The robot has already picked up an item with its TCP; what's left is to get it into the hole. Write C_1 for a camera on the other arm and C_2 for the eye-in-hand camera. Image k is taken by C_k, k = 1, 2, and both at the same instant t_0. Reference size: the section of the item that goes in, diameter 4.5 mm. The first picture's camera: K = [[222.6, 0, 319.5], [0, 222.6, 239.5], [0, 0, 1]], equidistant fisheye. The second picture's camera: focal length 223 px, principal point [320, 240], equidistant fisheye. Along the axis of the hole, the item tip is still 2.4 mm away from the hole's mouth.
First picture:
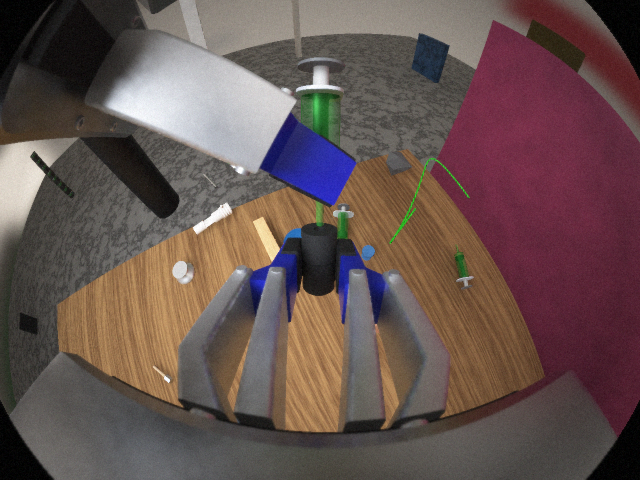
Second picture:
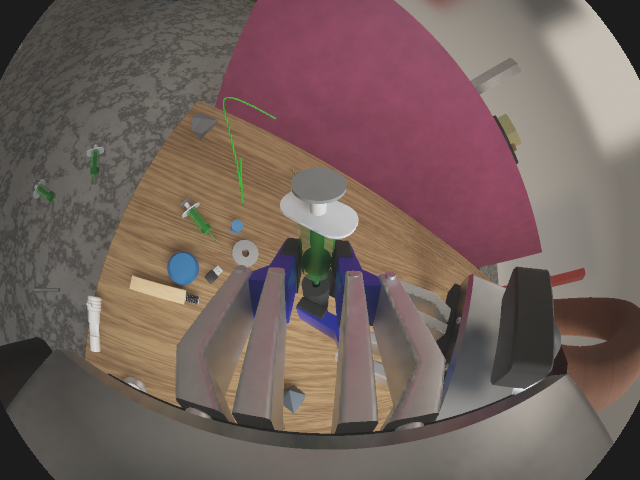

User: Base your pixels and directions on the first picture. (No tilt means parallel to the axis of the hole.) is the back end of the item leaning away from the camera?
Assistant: no
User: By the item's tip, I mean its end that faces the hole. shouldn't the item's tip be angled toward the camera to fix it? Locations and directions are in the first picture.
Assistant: yes
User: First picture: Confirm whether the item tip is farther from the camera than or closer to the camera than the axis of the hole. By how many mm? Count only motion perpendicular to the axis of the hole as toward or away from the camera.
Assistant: Closer, 0.4 mm
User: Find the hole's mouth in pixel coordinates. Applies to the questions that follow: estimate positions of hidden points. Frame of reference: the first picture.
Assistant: [319, 228]
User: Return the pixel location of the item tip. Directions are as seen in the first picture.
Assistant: [319, 225]
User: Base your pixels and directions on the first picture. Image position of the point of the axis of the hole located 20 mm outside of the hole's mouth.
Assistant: [319, 192]
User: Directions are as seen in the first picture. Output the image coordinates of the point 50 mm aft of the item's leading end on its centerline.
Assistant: [320, 127]
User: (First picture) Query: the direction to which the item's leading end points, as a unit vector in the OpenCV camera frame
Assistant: [-0.01, 0.90, 0.45]
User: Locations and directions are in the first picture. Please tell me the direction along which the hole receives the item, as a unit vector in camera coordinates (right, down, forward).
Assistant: [-0.02, 0.91, 0.42]
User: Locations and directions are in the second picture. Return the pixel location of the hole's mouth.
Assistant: [315, 283]
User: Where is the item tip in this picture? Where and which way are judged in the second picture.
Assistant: [316, 282]
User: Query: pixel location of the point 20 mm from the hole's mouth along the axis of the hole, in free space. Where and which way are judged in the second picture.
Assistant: [315, 268]
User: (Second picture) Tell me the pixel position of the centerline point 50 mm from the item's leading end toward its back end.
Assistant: [317, 234]
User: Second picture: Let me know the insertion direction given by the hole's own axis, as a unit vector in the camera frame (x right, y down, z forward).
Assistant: [0.00, 0.64, 0.77]
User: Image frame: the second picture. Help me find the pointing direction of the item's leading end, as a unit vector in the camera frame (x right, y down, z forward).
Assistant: [-0.02, 0.62, 0.78]
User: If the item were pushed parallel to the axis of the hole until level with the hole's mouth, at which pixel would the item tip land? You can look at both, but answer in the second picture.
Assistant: [316, 283]
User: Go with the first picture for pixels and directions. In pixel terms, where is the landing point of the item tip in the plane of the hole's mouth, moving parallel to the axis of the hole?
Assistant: [319, 229]
